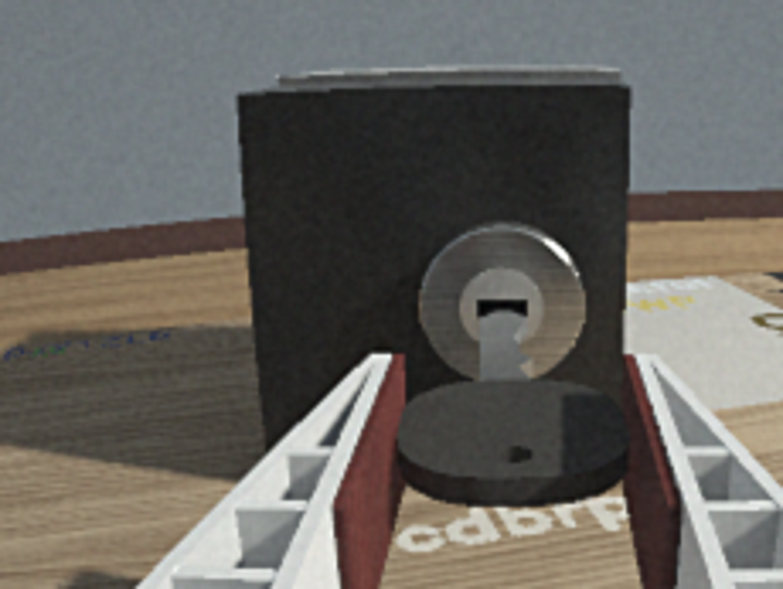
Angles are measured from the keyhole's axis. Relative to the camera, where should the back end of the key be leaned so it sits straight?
Toward the camera

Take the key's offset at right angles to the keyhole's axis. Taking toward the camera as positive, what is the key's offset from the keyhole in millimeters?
-1 mm

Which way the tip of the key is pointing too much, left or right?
It points too much to the left.
